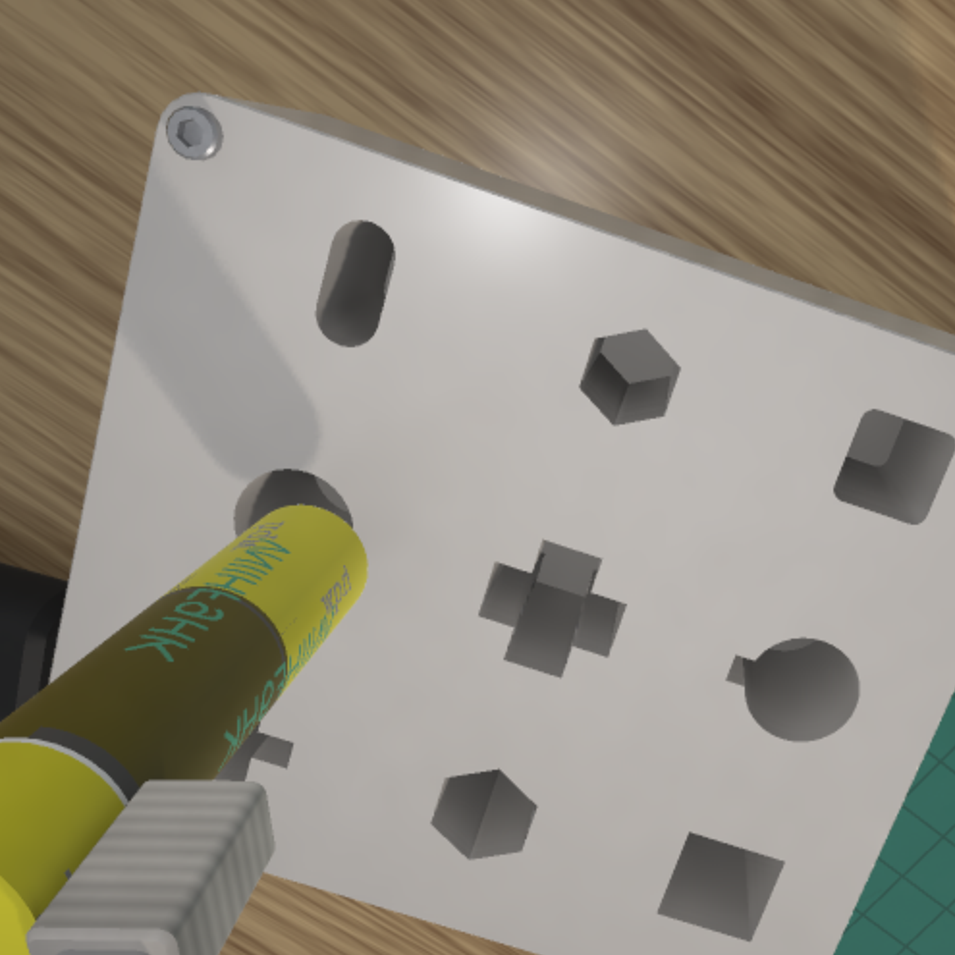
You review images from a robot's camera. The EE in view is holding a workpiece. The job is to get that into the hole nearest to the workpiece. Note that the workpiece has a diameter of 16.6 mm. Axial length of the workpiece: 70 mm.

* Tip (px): [306, 563]
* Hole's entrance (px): [293, 526]
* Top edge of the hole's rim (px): [287, 469]
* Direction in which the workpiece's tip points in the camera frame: [0.01, -0.26, 0.97]
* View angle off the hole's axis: 29 degrees
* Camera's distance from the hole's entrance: 15.6 cm
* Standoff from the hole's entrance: 11.2 mm
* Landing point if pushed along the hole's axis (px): [335, 535]
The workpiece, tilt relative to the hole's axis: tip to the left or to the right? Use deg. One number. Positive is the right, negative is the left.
-1
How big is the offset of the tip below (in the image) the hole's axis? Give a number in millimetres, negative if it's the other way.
1.3
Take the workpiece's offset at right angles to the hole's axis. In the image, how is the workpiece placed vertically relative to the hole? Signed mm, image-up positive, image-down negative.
-1.3 mm
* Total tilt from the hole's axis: 1 degree
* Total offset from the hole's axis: 6.1 mm
